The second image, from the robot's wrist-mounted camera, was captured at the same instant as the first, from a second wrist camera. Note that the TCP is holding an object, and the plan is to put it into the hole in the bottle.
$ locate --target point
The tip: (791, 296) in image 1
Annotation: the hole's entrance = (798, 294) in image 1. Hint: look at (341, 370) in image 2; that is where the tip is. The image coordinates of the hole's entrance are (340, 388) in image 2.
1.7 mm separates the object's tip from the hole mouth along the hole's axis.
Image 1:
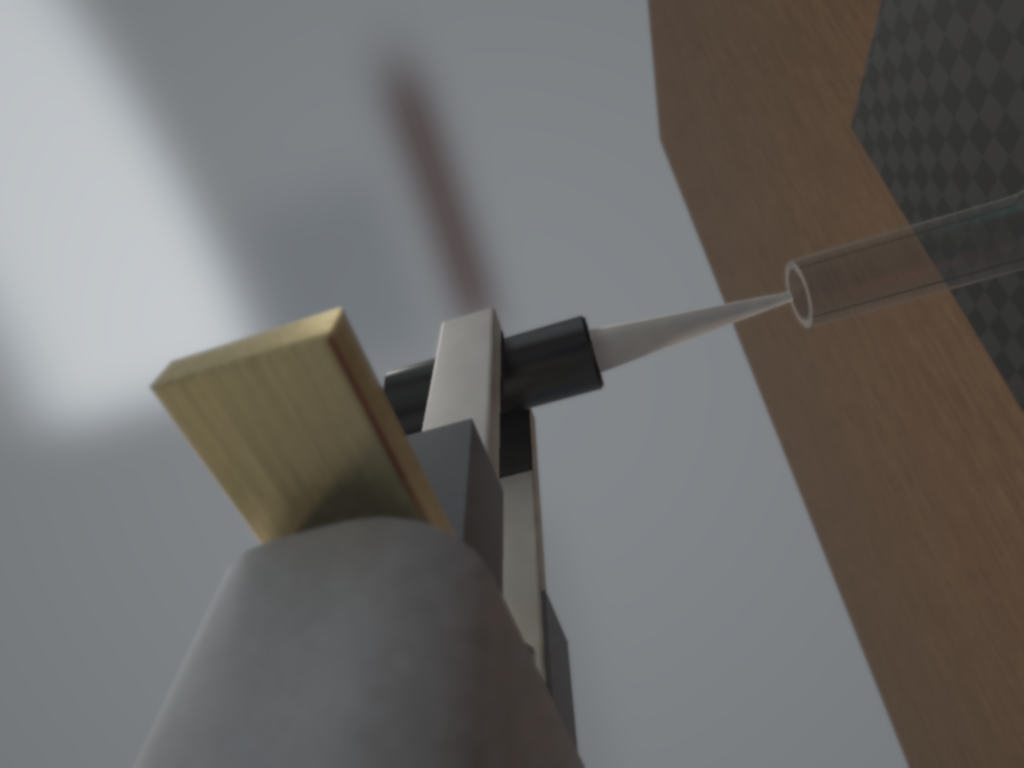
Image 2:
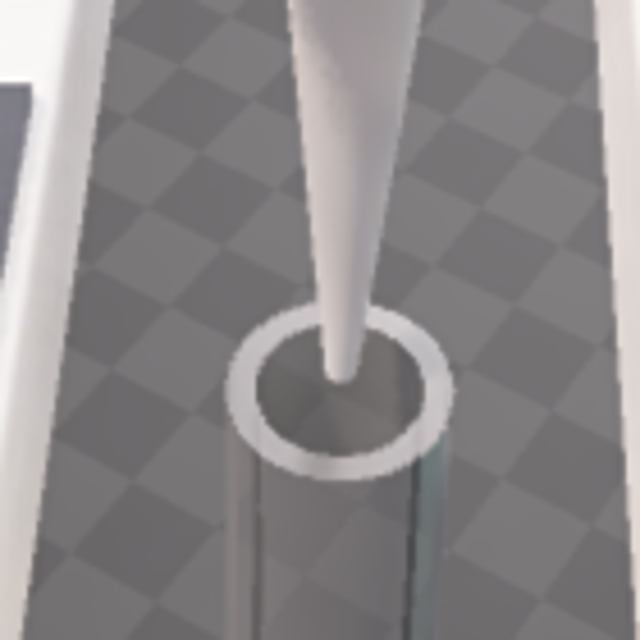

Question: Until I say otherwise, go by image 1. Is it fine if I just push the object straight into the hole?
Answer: Yes. It's lined up and straight, so slide it straight in.
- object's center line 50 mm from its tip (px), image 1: (598, 350)
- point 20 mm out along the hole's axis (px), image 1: (718, 317)
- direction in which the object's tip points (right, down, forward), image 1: [0.95, -0.26, -0.17]
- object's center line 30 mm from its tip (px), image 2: (352, 80)
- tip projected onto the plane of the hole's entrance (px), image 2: (340, 385)
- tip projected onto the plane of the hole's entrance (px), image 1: (798, 294)
